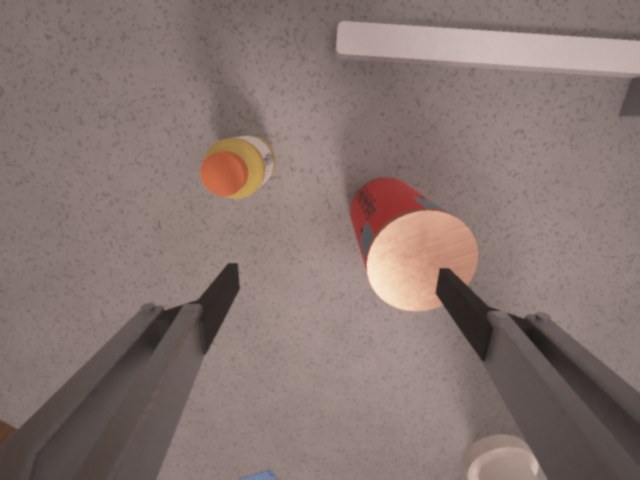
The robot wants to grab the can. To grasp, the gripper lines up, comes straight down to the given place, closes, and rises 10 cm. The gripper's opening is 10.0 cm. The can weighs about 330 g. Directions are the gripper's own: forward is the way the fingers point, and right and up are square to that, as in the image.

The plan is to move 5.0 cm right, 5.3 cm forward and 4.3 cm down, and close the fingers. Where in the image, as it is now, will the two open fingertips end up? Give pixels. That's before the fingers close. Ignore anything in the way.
(332, 297) and (471, 300)

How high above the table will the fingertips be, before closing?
9.9 cm

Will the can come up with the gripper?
No

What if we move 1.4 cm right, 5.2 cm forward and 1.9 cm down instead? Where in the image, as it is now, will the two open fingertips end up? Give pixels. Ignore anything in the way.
(280, 267) and (427, 270)

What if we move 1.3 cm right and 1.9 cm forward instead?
(271, 261) and (448, 265)

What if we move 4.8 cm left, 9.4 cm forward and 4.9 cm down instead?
(214, 276) and (333, 279)

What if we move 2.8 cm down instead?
(242, 322) and (429, 326)
